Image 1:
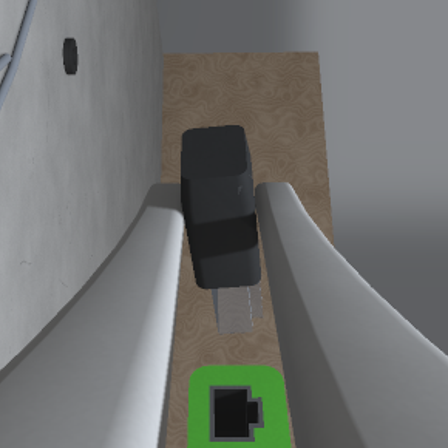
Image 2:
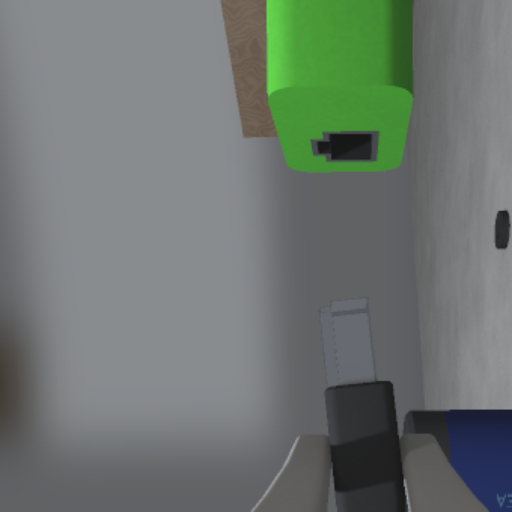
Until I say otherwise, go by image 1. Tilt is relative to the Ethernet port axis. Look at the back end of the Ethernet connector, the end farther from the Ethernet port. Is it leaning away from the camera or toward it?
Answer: Toward it

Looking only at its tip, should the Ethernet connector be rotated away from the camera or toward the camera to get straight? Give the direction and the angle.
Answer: Toward the camera, 7°

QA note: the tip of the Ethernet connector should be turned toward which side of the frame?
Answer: Left

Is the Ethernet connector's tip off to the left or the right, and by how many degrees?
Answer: The right, 5°

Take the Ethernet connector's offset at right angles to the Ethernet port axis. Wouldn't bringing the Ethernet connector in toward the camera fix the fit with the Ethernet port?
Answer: Yes

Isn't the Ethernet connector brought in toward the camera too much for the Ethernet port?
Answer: No
